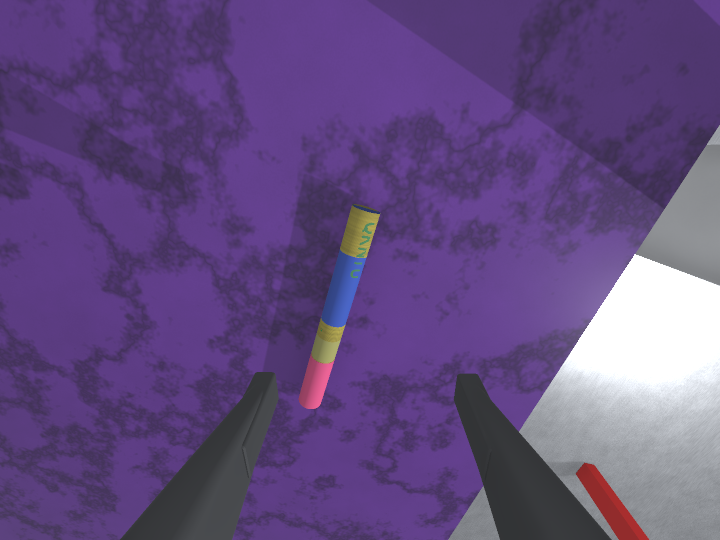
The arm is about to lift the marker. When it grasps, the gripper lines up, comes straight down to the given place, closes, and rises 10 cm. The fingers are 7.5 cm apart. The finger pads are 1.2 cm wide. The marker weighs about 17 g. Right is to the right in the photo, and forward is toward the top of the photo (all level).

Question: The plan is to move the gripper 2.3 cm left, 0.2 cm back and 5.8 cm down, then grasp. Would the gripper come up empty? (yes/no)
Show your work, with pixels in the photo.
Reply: Open fingertips: (266, 319) and (389, 319)
Their height above the table: 1.3 cm
Way in: clear.
The fingers overlap it by 0.3 cm from their tips.
They meet a corner or a slope.
That's too steep for friction to hold.
Answer: yes

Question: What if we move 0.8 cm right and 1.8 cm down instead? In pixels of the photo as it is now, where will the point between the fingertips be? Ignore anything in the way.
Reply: (382, 359)

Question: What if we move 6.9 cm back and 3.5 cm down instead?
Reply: (364, 433)

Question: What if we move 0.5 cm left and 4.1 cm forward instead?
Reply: (353, 299)

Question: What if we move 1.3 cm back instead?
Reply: (365, 410)

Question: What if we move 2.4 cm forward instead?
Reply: (366, 338)

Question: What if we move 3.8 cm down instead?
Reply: (365, 335)

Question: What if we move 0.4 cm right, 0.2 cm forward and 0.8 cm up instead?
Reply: (376, 398)
